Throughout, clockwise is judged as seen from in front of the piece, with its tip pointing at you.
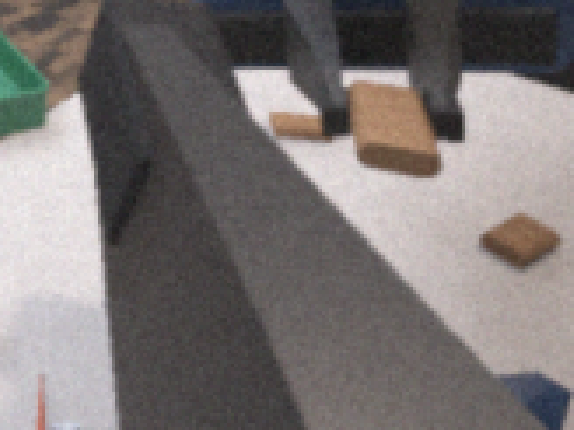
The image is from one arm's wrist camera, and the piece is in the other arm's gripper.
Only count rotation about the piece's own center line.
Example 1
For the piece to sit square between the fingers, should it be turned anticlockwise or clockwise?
Anticlockwise

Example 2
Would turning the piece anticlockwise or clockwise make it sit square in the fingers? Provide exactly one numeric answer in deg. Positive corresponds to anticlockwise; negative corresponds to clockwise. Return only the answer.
+11

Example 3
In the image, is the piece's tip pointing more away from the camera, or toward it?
Toward
